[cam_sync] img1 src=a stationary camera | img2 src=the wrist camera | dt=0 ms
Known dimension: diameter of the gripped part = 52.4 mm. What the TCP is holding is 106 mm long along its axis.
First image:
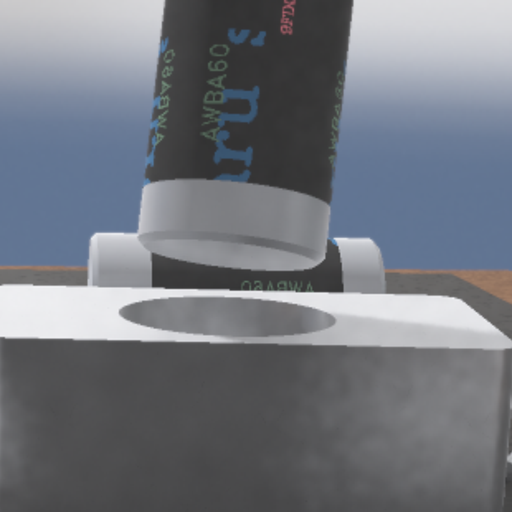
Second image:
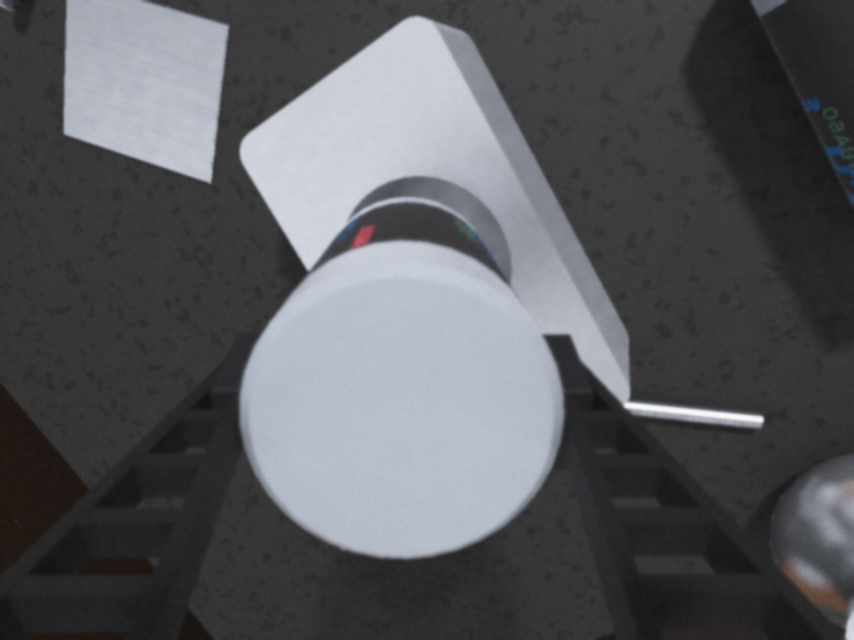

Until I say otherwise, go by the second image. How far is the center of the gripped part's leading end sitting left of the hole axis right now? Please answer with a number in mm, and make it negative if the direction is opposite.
-0.3
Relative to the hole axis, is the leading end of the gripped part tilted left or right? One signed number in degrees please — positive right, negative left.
-17
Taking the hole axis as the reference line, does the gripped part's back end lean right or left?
right
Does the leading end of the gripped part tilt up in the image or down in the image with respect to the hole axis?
down
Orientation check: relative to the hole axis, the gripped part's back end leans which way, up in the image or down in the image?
up
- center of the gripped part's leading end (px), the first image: (230, 255)
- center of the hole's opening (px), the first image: (227, 315)
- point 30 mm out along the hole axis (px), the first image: (231, 208)
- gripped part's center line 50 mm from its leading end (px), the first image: (250, 79)
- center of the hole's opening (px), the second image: (422, 266)
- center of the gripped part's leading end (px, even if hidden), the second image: (408, 280)
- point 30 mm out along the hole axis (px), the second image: (394, 292)
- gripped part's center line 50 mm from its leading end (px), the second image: (406, 325)
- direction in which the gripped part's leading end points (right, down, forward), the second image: [-0.02, -0.28, 0.96]
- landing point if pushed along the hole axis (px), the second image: (423, 266)
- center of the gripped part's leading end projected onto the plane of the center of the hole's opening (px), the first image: (227, 315)
